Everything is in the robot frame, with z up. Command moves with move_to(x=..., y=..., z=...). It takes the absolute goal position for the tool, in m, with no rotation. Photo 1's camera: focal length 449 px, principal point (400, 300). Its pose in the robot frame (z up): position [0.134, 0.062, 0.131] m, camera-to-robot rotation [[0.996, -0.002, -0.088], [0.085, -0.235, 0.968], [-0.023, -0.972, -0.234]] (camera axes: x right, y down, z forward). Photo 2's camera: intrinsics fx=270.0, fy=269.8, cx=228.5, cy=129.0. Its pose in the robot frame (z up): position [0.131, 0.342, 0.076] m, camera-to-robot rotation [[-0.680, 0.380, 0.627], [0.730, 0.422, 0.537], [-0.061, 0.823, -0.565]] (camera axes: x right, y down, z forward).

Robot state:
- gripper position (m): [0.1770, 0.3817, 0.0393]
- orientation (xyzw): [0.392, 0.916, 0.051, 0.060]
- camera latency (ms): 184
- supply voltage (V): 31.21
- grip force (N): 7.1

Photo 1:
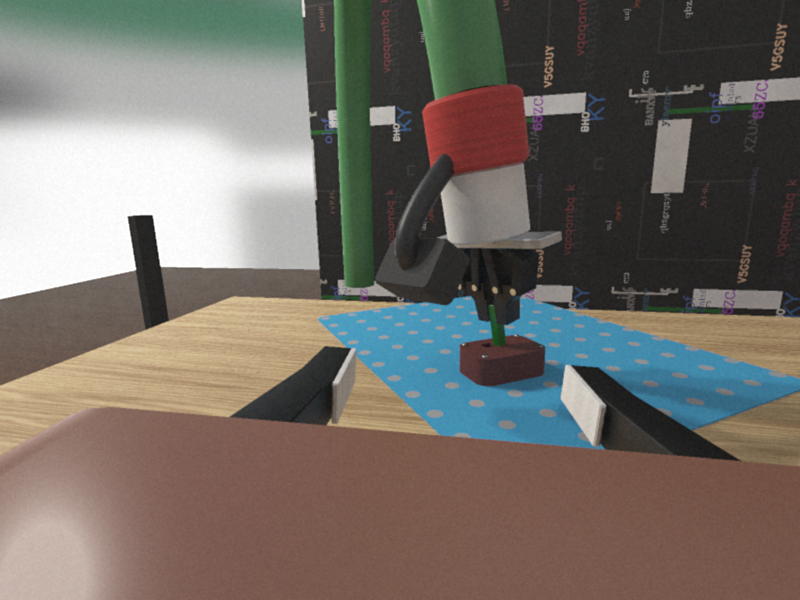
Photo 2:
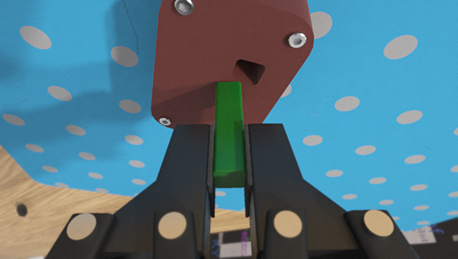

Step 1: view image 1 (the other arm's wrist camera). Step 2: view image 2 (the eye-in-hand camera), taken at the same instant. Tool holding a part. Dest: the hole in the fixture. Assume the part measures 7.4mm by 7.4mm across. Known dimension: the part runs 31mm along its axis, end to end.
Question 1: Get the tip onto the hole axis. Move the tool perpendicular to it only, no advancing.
move_to(x=0.1683, y=0.3808, z=0.0393)
